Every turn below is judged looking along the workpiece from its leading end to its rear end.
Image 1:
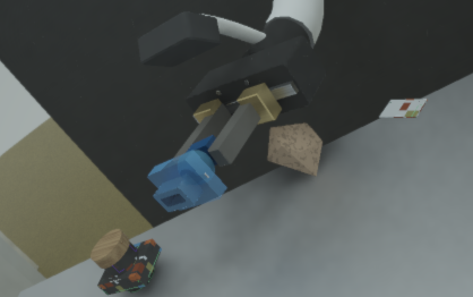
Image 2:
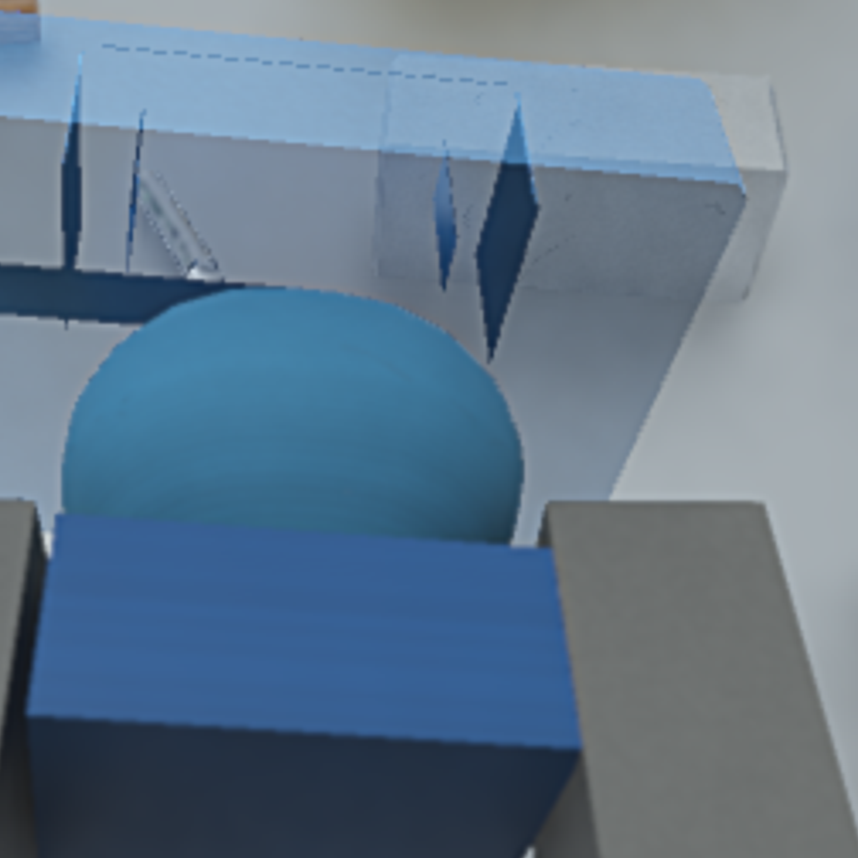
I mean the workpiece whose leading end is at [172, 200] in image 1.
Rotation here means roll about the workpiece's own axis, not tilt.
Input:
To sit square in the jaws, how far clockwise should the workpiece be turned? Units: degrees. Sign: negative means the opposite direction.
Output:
6
